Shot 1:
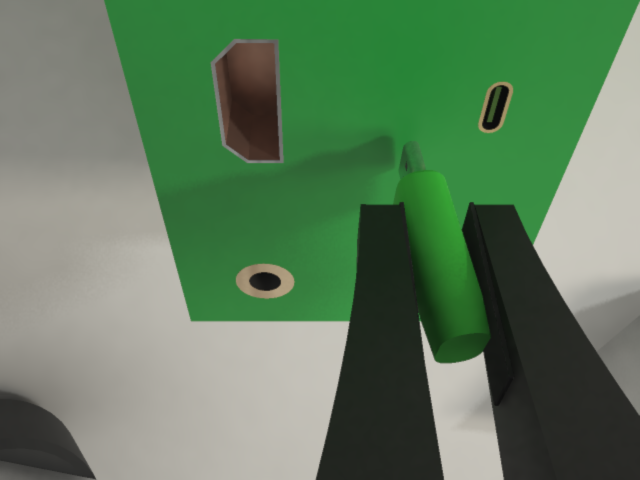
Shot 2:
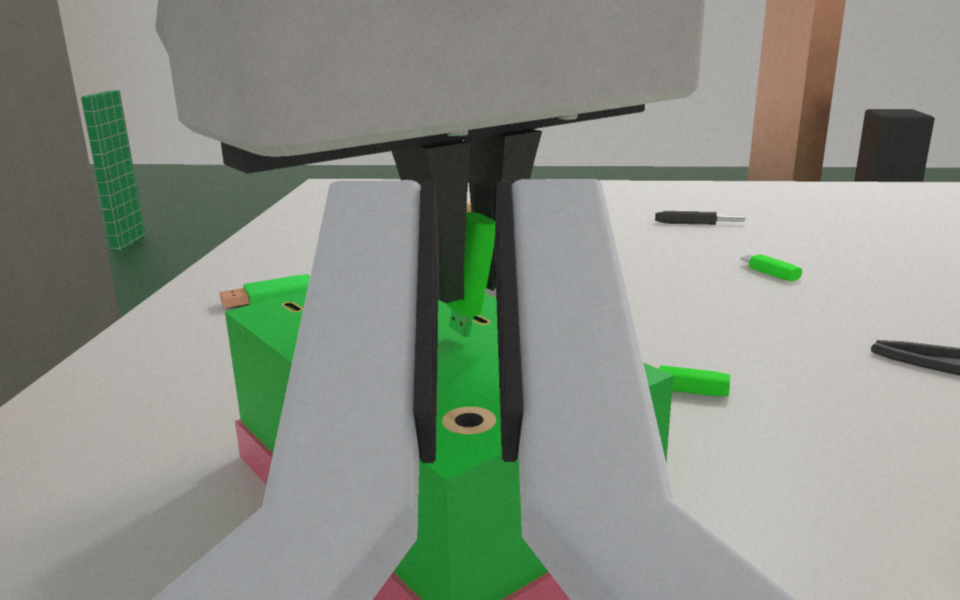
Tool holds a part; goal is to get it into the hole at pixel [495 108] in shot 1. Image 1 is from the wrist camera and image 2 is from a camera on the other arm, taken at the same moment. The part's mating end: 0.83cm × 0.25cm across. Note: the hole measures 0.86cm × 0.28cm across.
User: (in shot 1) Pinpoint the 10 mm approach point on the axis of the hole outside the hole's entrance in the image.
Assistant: (508, 151)
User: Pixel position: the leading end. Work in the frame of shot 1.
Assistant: (407, 157)
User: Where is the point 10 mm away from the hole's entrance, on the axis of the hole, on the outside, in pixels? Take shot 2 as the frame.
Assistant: (476, 287)
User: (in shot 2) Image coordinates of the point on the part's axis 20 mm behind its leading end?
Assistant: (470, 264)
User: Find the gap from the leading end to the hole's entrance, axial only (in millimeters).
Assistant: 2
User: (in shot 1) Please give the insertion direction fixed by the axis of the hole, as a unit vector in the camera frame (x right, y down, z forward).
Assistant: [-0.01, -0.77, 0.64]
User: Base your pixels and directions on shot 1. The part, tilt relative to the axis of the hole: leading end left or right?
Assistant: Left
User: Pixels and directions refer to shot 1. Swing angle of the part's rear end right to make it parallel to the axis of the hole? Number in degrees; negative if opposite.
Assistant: -5
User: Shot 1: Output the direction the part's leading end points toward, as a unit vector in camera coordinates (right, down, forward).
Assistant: [-0.14, -0.84, 0.53]
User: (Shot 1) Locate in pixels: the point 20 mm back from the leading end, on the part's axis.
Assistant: (437, 263)
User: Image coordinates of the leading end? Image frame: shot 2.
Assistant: (459, 331)
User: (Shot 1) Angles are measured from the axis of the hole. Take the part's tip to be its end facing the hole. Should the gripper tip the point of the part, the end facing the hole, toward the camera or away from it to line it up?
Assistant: Away from it
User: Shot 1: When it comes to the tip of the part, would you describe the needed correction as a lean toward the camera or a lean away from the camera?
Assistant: Away
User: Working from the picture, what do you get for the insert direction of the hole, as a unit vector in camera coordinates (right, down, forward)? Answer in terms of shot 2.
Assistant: [0.02, 0.93, 0.36]
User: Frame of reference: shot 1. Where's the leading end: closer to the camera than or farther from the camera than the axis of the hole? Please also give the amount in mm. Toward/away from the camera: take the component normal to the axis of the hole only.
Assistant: 3 mm farther
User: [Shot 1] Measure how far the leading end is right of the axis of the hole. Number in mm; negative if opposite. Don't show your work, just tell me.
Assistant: -15
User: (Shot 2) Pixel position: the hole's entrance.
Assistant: (477, 319)
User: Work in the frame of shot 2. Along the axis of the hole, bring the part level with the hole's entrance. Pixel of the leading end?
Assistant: (459, 339)
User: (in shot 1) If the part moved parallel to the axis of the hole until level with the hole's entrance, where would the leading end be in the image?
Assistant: (406, 147)
